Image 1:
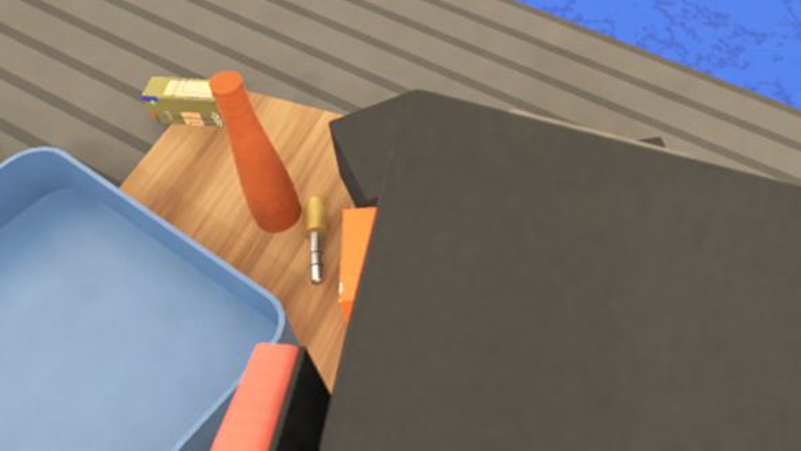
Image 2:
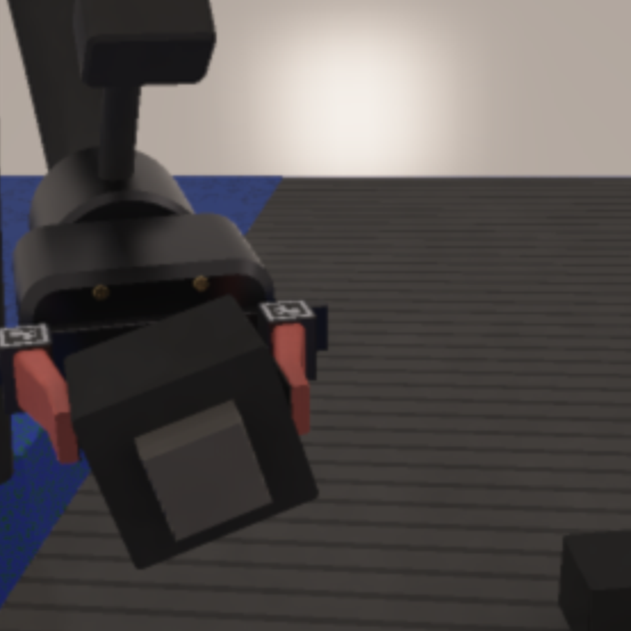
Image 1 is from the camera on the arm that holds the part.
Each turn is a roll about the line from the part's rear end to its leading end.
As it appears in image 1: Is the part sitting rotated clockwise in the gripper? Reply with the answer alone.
yes

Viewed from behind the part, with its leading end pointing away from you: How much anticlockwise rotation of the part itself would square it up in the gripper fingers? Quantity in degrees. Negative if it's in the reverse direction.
+16.8
